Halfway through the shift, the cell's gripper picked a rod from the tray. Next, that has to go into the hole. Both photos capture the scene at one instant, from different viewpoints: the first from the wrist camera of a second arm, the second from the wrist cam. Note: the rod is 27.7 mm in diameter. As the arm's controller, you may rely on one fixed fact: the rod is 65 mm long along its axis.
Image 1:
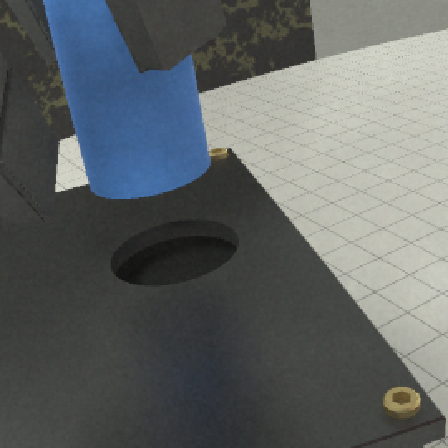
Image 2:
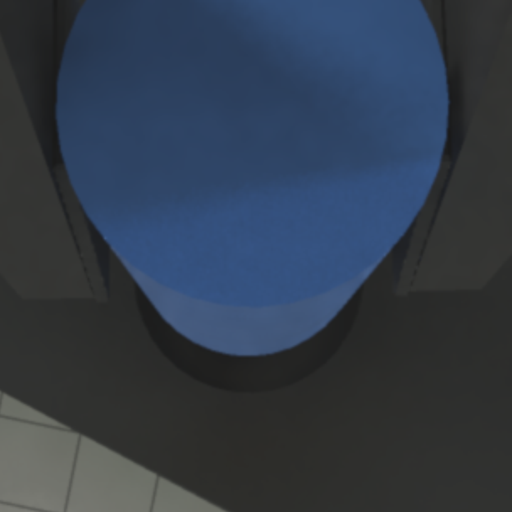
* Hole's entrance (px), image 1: (173, 250)
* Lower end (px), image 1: (149, 171)
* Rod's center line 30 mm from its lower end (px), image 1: (122, 44)
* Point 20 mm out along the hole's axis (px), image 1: (157, 174)
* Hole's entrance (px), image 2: (248, 276)
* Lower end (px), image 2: (248, 239)
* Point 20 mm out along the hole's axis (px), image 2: (249, 257)
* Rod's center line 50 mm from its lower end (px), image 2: (250, 152)
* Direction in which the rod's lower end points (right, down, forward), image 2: [0.01, -0.10, 1.00]
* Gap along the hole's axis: 22 mm
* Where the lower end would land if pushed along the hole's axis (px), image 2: (247, 262)
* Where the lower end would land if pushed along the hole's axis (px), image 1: (168, 254)
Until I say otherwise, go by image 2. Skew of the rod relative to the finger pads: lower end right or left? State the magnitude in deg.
0°
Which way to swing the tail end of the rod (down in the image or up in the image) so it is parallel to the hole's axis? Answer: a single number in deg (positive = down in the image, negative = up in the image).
0
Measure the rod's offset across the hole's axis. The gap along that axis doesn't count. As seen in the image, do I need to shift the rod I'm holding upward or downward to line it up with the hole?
downward
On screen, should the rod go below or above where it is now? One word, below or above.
below
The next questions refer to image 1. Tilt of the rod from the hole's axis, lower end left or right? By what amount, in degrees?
0°
